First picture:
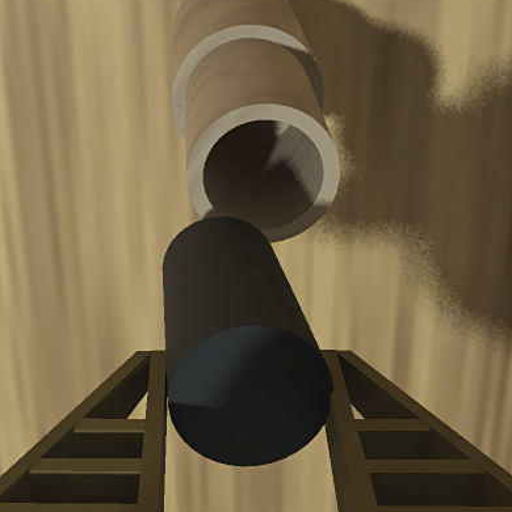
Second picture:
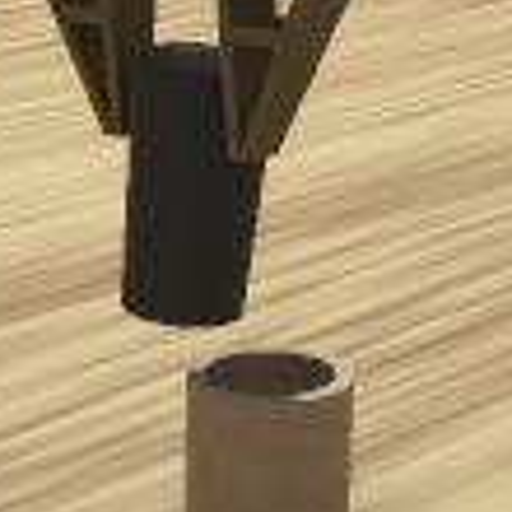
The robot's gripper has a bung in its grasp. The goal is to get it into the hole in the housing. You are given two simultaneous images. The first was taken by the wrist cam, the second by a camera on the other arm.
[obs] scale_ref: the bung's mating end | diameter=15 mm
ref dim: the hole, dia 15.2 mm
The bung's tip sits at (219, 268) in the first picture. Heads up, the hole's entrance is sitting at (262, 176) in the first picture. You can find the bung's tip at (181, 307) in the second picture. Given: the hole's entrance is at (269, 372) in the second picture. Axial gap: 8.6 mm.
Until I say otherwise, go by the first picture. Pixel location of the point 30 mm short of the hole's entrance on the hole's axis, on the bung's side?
(287, 296)
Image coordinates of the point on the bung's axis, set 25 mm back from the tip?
(245, 376)
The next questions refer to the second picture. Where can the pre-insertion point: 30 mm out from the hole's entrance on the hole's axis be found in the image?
(276, 118)
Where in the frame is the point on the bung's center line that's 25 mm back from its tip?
(203, 92)
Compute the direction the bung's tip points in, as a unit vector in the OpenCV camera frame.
[-0.03, 0.92, 0.39]
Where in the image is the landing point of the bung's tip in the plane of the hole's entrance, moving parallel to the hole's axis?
(181, 378)
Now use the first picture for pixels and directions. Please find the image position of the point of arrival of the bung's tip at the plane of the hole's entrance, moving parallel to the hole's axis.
(216, 236)
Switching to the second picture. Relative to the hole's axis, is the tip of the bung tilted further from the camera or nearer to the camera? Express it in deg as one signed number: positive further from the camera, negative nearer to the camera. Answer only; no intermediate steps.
0
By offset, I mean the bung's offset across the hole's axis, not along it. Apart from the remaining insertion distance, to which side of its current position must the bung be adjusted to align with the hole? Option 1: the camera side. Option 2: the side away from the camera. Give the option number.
2
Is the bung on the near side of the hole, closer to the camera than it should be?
Yes
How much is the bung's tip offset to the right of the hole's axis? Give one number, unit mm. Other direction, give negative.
-10.1
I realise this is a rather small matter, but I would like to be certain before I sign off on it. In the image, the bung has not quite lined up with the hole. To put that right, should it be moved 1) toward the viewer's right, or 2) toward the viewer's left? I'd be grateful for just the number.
1
